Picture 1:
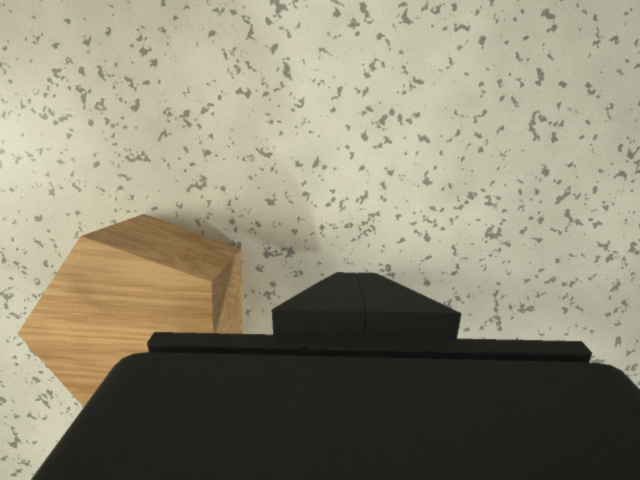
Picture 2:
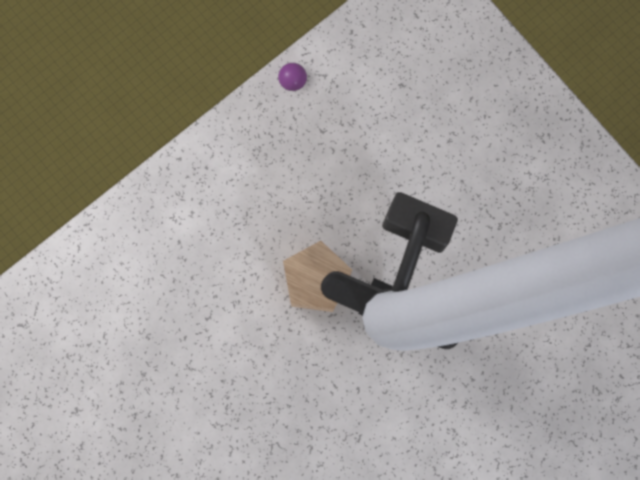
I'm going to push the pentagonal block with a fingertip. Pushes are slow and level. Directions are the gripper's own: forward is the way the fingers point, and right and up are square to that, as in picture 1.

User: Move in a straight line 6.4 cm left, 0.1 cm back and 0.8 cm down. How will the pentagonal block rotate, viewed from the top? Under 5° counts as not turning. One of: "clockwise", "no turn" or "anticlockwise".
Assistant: no turn

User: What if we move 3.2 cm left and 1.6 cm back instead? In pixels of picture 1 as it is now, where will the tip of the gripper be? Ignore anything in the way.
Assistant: (271, 310)

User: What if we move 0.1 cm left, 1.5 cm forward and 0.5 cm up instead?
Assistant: (350, 262)
